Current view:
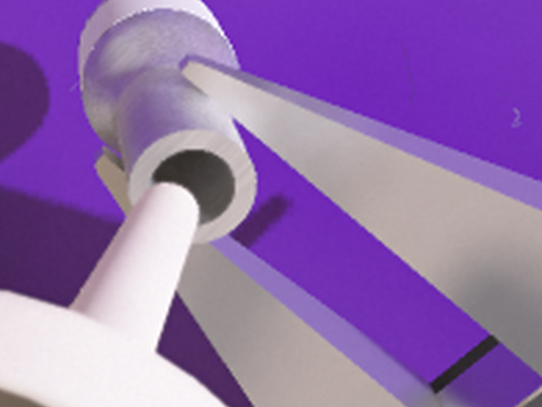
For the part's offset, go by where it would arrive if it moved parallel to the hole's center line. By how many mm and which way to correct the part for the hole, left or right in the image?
4.5 mm right
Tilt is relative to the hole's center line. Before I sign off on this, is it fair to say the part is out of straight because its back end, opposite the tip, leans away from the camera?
No
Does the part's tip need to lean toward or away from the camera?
It needs to lean toward the camera.
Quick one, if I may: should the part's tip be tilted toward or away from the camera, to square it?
Toward
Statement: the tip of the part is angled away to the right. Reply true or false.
true
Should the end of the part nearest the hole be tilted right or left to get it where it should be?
left
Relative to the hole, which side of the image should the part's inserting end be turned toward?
Left
